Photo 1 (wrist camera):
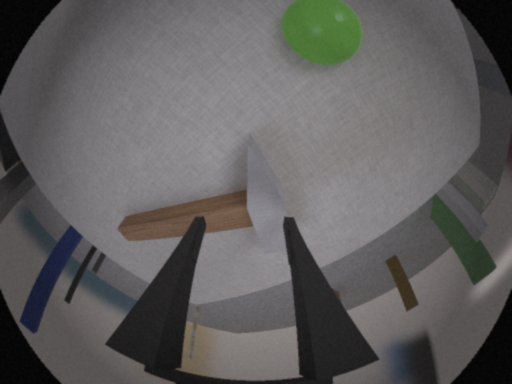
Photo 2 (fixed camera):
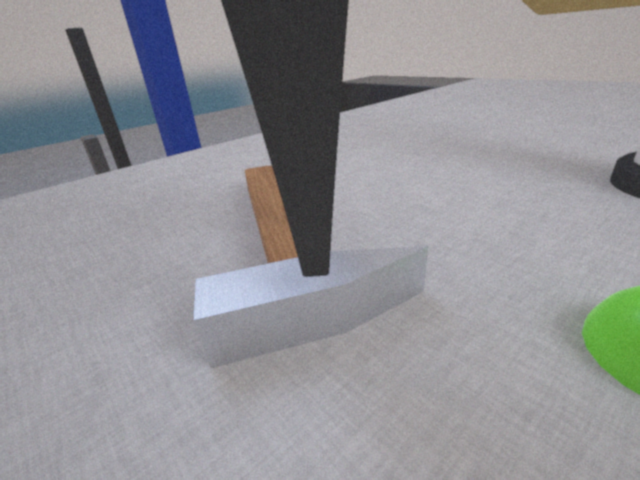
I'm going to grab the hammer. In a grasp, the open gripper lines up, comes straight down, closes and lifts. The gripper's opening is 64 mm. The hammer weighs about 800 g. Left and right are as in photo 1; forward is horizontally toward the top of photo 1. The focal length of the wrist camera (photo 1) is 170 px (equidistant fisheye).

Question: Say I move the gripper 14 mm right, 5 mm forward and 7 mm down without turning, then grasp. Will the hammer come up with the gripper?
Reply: No
